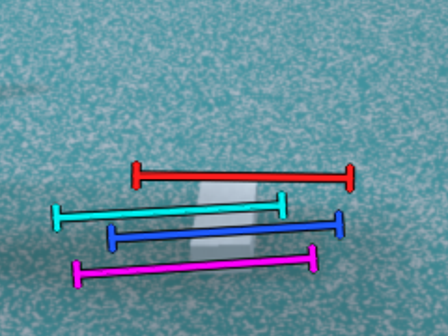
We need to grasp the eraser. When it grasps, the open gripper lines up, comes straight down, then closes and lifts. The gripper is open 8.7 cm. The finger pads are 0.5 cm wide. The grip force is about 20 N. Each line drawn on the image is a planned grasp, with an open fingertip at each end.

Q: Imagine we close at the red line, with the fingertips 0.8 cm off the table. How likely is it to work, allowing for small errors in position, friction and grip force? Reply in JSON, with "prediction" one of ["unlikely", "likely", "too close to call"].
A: {"prediction": "unlikely"}
